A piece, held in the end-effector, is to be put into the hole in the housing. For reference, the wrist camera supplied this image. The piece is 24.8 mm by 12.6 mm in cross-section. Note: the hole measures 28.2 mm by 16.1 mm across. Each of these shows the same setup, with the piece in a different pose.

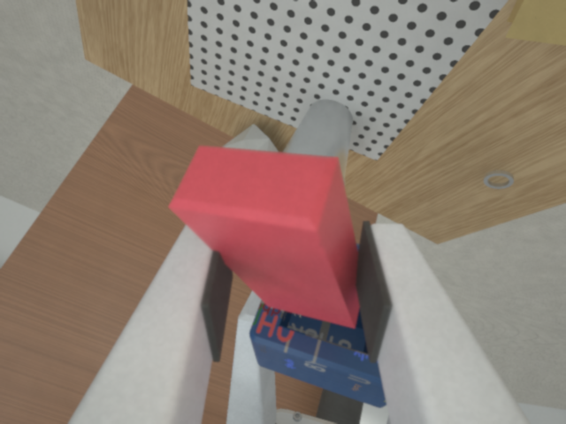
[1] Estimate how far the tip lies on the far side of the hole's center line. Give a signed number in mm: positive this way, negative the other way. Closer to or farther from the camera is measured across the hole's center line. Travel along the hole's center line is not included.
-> 0
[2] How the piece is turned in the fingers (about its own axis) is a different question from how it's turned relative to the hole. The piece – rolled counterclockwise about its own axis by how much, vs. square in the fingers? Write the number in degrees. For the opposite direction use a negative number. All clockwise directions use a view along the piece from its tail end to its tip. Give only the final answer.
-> -17
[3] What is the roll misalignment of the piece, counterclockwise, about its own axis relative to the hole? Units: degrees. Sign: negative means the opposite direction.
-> 0

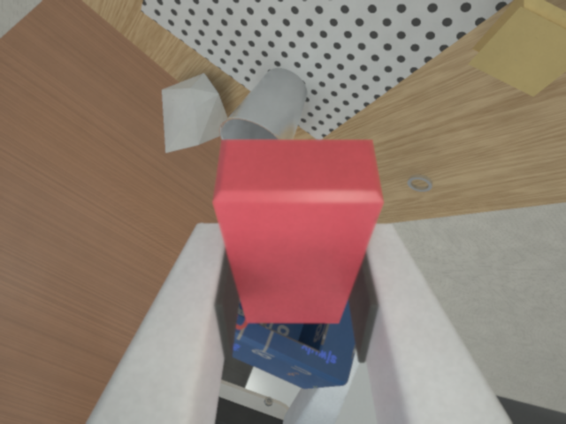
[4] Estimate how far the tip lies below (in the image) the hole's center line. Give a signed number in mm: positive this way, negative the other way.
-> 1
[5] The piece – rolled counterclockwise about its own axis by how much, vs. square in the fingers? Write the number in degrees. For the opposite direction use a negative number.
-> 0
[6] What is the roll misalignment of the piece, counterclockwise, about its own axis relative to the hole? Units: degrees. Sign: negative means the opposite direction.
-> 20

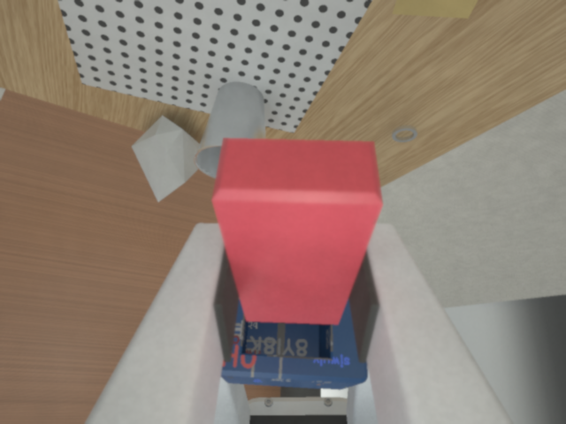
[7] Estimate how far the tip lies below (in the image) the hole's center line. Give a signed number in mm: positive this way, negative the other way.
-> -4
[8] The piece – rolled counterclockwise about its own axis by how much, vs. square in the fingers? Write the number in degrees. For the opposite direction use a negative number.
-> -2
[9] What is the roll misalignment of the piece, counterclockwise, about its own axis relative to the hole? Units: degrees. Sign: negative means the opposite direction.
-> 1

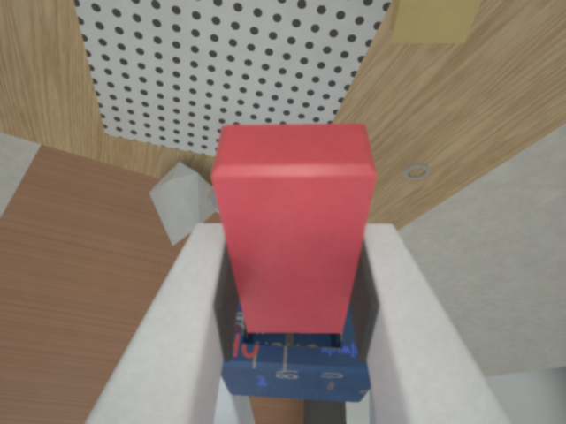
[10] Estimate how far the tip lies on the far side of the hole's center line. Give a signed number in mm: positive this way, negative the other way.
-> -2
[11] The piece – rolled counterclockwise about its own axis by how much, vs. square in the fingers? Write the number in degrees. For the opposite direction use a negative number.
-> 0
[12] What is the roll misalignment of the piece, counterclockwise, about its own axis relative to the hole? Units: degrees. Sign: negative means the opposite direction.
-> 2

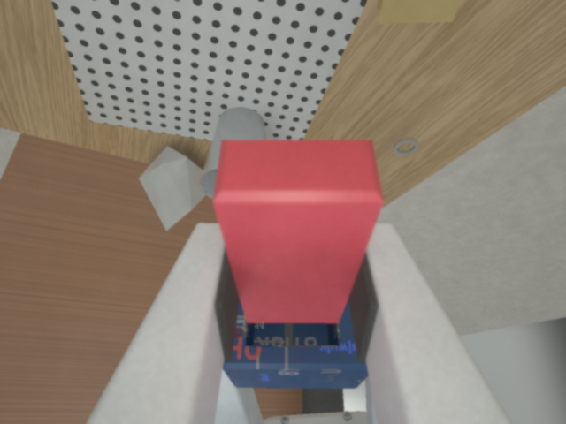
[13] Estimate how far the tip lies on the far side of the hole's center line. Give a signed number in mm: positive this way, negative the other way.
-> 0
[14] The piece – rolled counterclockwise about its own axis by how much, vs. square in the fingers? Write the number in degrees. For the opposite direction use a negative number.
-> 0
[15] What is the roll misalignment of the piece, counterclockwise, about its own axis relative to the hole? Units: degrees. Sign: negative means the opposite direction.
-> 0

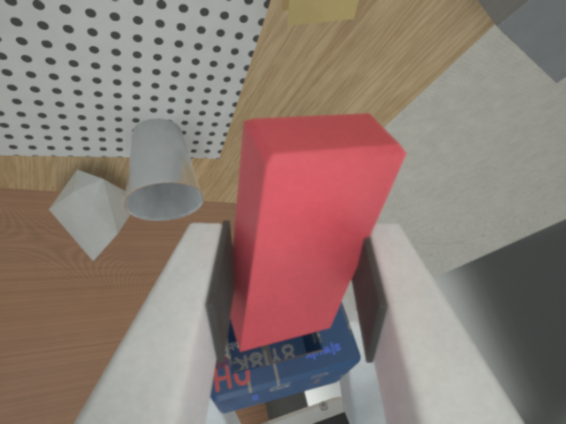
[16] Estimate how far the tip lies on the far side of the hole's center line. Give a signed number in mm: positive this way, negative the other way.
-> -2
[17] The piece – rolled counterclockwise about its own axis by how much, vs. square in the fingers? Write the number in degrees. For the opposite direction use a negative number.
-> 20
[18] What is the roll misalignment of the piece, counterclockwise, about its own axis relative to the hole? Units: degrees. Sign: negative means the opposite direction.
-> 4

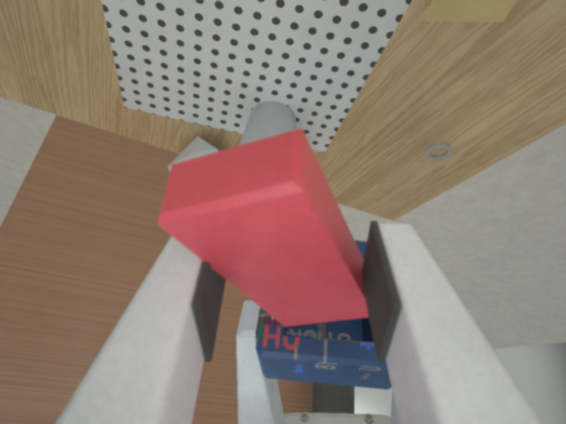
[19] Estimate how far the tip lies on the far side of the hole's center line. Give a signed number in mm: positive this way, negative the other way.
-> -2
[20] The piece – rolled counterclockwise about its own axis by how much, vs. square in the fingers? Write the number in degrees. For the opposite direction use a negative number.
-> 0
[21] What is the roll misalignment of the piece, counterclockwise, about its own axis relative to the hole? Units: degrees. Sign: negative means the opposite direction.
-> 5

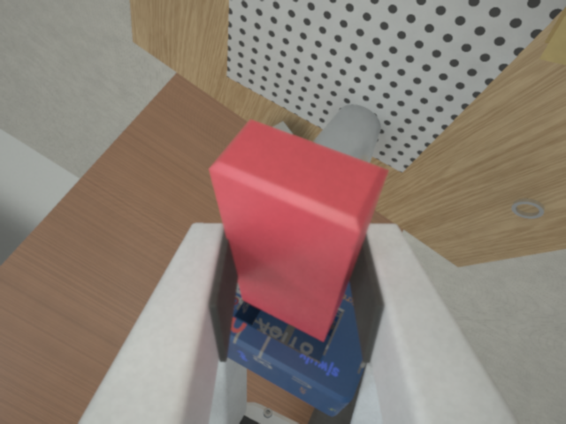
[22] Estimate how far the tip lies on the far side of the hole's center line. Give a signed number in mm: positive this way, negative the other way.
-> 0
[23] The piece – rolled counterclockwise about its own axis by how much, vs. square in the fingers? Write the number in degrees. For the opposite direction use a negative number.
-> -27
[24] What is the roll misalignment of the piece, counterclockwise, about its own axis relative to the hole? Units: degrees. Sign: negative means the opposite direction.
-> 0
